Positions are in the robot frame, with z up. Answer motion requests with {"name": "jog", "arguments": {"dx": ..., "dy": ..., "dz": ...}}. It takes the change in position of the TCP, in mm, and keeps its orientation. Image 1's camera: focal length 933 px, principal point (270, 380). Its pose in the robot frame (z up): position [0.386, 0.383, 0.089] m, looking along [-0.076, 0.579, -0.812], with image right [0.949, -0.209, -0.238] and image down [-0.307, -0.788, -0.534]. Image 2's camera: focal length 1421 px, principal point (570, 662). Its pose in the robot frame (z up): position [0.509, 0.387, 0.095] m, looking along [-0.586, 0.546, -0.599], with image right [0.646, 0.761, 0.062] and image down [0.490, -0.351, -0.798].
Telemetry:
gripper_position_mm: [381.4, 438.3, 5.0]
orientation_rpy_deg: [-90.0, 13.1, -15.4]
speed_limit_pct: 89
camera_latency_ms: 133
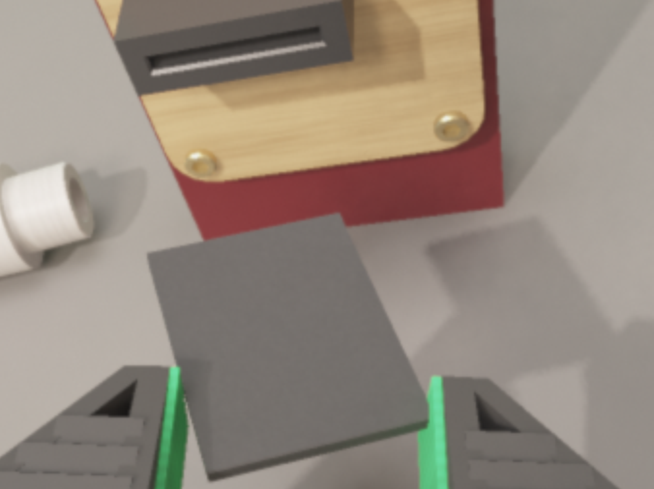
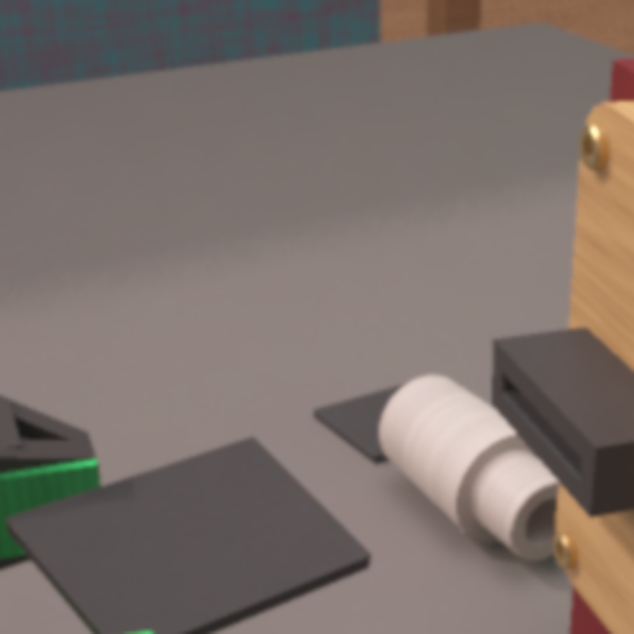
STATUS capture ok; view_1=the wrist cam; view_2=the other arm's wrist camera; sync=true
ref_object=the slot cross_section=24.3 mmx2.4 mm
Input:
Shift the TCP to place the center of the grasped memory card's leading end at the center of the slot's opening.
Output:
{"name": "jog", "arguments": {"dx": 5.7, "dy": 30.4, "dz": 3.7}}
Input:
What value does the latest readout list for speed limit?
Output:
89%
